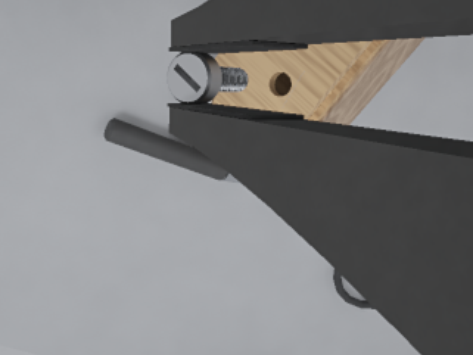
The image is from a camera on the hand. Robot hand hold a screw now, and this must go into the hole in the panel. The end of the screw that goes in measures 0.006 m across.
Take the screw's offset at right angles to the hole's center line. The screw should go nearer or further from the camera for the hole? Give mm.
Further, 1.9 mm.

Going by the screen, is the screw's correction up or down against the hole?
The correction is down on the screen.
